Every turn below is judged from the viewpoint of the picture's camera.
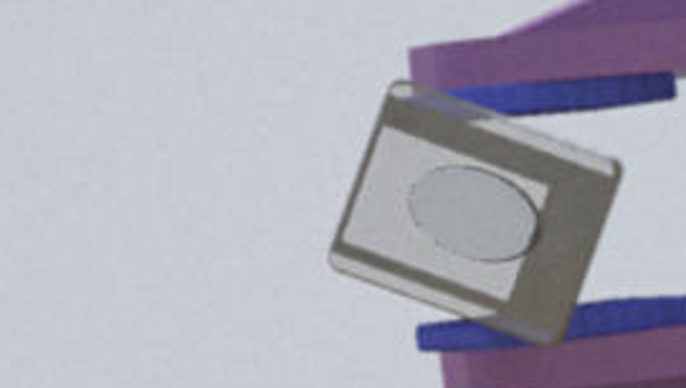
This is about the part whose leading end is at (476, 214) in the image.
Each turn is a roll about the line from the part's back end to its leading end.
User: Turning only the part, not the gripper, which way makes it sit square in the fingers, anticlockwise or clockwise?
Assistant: anticlockwise
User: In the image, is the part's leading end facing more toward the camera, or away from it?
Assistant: toward
